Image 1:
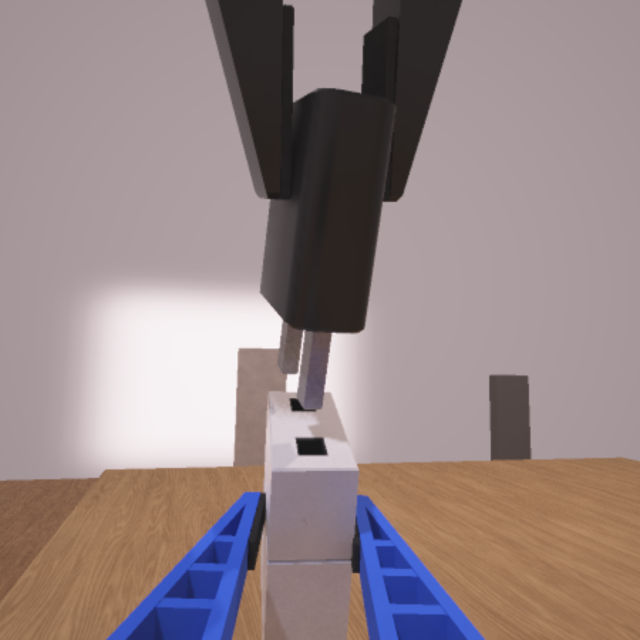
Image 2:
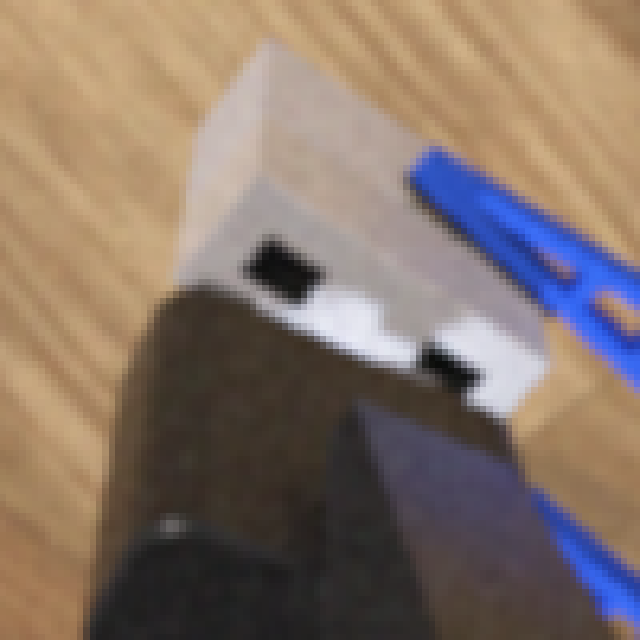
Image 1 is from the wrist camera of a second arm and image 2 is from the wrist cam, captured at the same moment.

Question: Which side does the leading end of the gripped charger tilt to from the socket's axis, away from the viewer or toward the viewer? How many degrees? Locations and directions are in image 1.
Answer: 1 deg toward

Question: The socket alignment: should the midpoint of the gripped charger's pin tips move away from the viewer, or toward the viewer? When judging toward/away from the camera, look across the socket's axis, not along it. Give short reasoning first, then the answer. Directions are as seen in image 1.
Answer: Image 1: leading end at [297, 386], socket at [306, 423]
Image 2: leading end at [313, 341], socket at [365, 325]
Let g be the gap along the axis, d the offset away from image 1's camera, and s the offset to the right in image 1
s ≈ -2.6 mm
In image 1 it looks 8.2 mm out along the axis: 0.92 g + 0.4 d = 8.2
In image 2 it looks 1.5 mm out along the axis: 0.47 g - 0.62 d - 0.63 s = 1.5
Solving: g = 6.6 mm, d = 5.2 mm
Answer: toward

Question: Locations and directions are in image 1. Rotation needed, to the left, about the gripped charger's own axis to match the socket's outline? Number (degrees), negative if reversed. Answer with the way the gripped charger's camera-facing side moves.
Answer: +9

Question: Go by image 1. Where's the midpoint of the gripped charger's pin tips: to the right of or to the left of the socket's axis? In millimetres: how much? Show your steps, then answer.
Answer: Leading end at [297, 386], socket at [306, 423]
Gap along the axis ≈ 6.6 mm
Pushed straight in, it lands at [295, 413]
Its miss has a component of 11.5 px to the left
Scale that way ≈ 4.44 px/mm
Offset = 11.5 / 4.44 = 2.6 mm
Answer: 2.6 mm left
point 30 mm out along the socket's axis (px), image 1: [314, 290]
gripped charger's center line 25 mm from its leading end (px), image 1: [310, 278]
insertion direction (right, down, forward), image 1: [-0.06, 0.98, 0.17]
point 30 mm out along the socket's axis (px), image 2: [372, 470]
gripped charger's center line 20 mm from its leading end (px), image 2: [320, 427]
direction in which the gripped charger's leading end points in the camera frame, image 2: [-0.05, -0.25, 0.97]
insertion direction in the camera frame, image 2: [-0.02, -0.31, 0.95]
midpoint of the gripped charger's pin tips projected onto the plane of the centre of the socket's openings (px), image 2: [313, 312]
